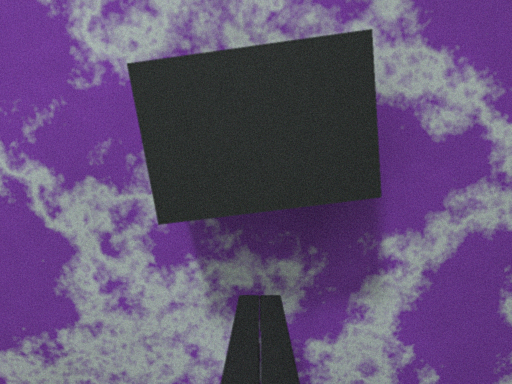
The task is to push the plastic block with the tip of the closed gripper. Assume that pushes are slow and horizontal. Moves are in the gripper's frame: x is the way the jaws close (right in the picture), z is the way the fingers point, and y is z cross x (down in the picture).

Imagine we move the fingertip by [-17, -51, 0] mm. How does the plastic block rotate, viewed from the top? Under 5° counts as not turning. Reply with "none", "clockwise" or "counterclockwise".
clockwise
